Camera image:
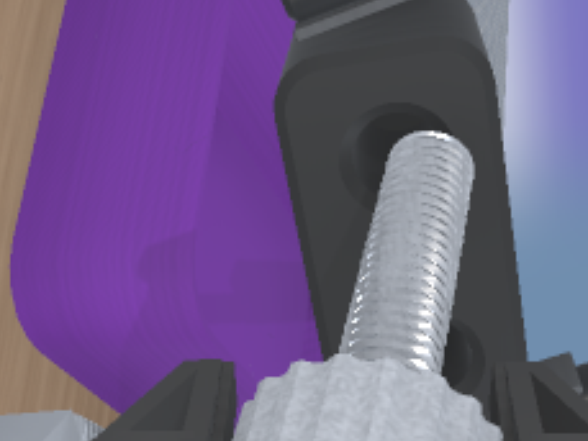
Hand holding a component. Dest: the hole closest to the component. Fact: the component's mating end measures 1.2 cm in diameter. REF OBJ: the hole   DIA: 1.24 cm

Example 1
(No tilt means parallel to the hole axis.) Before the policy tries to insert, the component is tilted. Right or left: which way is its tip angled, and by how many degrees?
Right, 10.3 degrees

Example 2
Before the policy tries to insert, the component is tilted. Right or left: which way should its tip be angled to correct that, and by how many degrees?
Left, 10.3 degrees

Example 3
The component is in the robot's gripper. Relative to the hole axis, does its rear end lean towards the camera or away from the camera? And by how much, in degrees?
18.6° away

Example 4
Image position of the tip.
(431, 164)

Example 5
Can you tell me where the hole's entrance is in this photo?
(398, 160)

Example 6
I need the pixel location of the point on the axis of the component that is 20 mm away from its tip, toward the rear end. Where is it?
(410, 263)

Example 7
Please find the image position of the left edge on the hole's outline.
(352, 164)

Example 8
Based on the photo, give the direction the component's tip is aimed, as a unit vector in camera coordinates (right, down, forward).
[0.17, -0.71, 0.68]

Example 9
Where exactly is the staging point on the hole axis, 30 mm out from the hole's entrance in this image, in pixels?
(401, 242)

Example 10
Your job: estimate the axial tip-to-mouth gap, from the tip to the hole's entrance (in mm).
2

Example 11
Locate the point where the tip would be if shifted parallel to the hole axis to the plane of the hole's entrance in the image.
(430, 160)

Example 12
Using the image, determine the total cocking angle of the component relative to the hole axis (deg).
21.1
